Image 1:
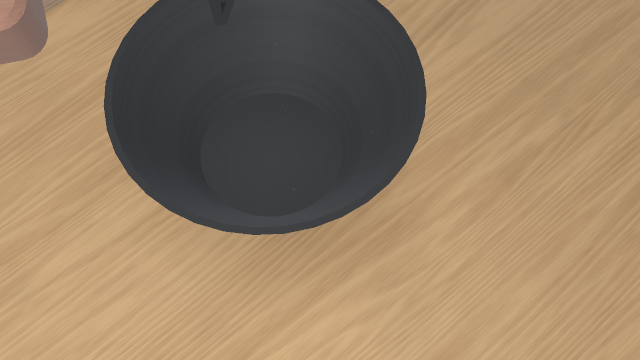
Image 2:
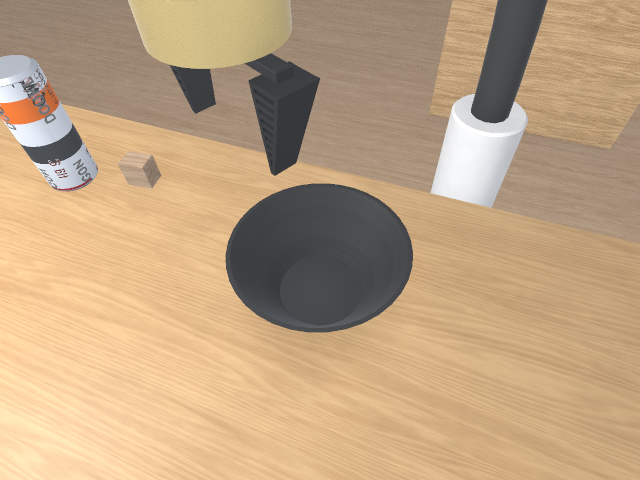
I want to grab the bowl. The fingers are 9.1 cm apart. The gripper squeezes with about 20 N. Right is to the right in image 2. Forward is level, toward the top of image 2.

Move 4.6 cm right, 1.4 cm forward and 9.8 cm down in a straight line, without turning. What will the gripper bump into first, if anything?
Nothing
